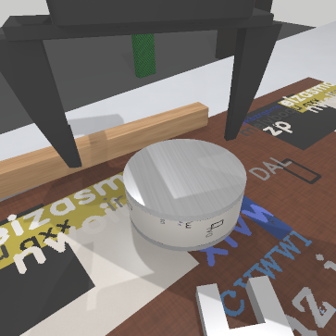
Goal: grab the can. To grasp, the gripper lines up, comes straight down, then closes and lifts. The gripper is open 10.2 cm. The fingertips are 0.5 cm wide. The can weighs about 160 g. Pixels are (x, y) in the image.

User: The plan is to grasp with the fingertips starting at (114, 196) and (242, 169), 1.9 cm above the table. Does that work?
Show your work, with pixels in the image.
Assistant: Way in: clear.
The fingers overlap it by 1.6 cm from their tips.
Width at the pads: 8.3 cm
Once gripped, the pads press on it about 5° from head-on.
Weight: about 160 g
Center of mass: (184, 189), 0.7 cm horizontally from the middle of where it's gripped
The pads can hold that.
Answer: Yes
